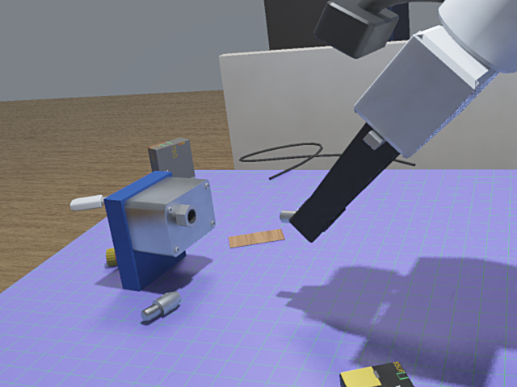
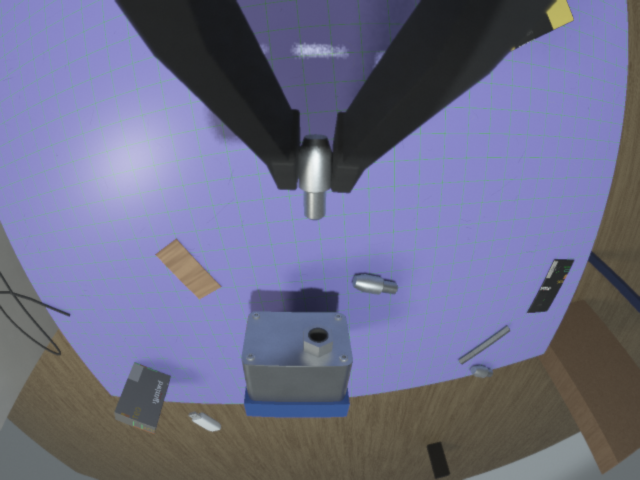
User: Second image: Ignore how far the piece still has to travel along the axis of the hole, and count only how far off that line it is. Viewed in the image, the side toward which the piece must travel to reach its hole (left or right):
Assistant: Right
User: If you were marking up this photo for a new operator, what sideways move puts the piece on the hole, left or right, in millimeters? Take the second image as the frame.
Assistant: Right, 5.6 mm
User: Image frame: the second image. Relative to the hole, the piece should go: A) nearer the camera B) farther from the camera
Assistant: B
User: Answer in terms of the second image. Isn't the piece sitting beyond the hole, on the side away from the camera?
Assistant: No
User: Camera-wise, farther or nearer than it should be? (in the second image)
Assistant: Nearer
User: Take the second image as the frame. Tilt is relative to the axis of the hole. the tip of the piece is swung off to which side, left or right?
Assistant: right
